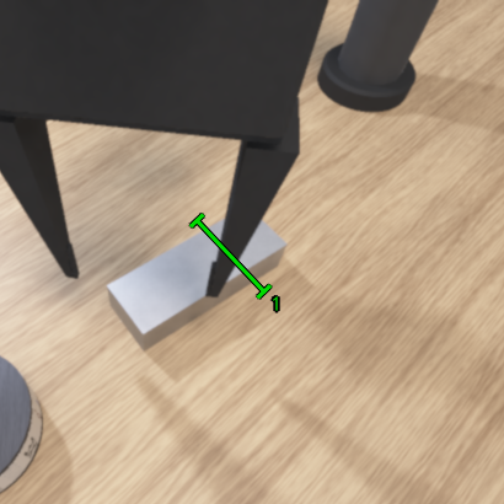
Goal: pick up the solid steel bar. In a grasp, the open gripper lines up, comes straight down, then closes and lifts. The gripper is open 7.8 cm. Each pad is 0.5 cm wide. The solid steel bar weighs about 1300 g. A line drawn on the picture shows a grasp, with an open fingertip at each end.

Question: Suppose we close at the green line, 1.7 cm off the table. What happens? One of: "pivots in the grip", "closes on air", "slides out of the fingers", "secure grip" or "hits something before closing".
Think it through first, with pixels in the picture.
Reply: Open fingertips: (197, 220) and (264, 291)
Way in: clear.
The fingers overlap it by 1.2 cm from their tips.
Width at the pads: 4.4 cm
Once gripped, the pads press on it head-on.
Weight: about 1300 g
Center of mass: (197, 275), 2.9 cm horizontally from the middle of where it's gripped
That's more twist than the pads can resist.
Answer: pivots in the grip
